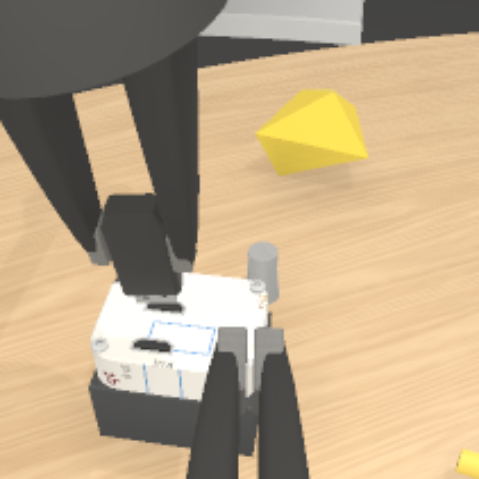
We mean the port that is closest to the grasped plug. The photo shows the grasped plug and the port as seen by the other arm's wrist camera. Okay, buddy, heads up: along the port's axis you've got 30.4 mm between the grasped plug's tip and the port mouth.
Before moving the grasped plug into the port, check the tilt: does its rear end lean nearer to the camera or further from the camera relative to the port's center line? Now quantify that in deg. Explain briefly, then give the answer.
Bottom at (157, 297)
50 mm back along its center line: (130, 205)
If it were straight, that would be at (145, 176)
The difference has a component of 22.5 px nearer to the camera
At about 1.94 px/mm, that's 22.5 / 1.94 = 11.6 mm
Its rear end leans asin(11.6 / 50) = 13° that way, so its bottom points further from the camera
So: nearer, 13°
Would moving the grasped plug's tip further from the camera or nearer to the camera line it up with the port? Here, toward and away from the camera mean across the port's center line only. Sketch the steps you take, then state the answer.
Bottom at (157, 297), port at (152, 345)
Gap along the axis ≈ 30.4 mm
Pushed straight in, it lands at (163, 356)
Its miss has a component of 12.4 px nearer to the camera
Scale that way ≈ 1.96 px/mm
Offset = 12.4 / 1.96 = 6.3 mm
So: further
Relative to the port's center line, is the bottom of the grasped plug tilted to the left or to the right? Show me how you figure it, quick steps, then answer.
Bottom at (157, 297)
50 mm back along its center line: (130, 205)
If it were straight, that would be at (145, 176)
The difference has a component of 17.4 px to the left
At about 3.42 px/mm, that's 17.4 / 3.42 = 5.1 mm
Its rear end leans asin(5.1 / 50) = 6° that way, so its bottom points to the right
So: right
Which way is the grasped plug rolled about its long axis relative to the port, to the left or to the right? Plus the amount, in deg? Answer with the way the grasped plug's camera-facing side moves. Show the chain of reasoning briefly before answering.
Across its bottom, its midline runs from (137, 298) to (177, 297)
Matched to the port, that would run from (137, 296) to (177, 299)
So it's rolled about 7° to the right
So: right, 7°
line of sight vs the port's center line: 43°
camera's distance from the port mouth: 27.3 cm
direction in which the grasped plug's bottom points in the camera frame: [0.02, 0.47, 0.88]
